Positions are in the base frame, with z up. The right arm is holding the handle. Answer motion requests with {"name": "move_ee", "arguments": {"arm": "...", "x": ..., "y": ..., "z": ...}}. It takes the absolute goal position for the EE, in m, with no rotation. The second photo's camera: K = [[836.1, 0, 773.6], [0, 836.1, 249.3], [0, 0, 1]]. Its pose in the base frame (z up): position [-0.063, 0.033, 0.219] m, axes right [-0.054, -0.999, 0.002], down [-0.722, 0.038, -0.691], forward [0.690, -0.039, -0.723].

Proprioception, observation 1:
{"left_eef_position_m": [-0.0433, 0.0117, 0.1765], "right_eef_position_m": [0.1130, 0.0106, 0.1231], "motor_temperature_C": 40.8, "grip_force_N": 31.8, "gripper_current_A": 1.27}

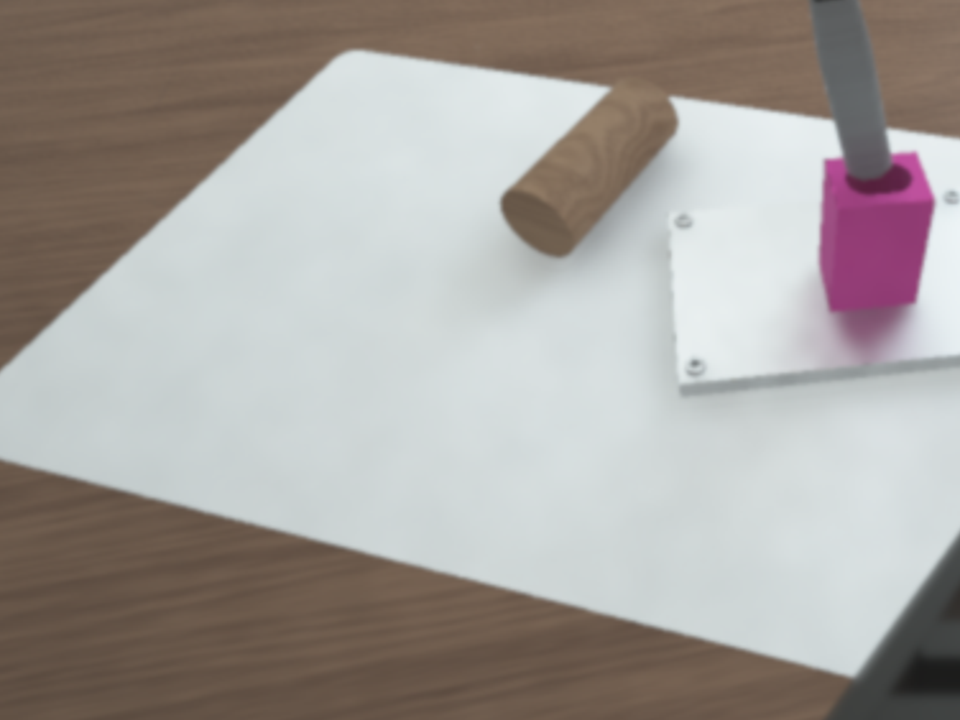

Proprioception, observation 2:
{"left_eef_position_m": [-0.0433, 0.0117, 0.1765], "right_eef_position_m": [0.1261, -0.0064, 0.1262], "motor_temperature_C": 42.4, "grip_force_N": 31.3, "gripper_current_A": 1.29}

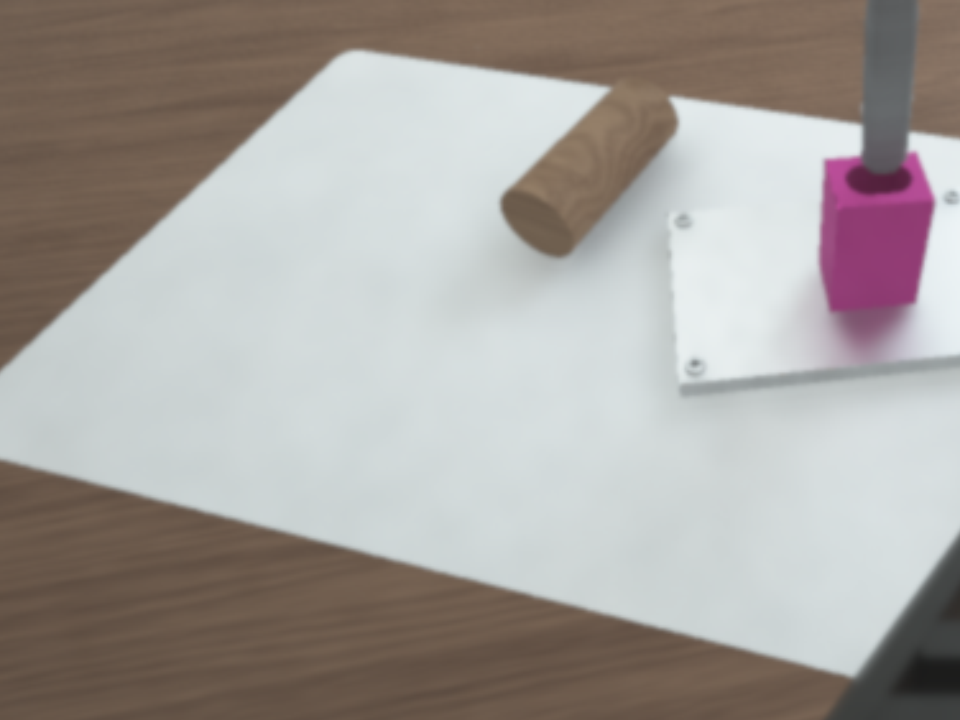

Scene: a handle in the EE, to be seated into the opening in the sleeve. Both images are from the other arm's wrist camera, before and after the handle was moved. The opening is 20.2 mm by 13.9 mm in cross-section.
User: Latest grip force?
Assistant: 31.3 N
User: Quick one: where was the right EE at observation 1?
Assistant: [0.1130, 0.0106, 0.1231]
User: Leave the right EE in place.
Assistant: {"name": "move_ee", "arguments": {"arm": "right", "x": 0.1261, "y": -0.0064, "z": 0.1262}}
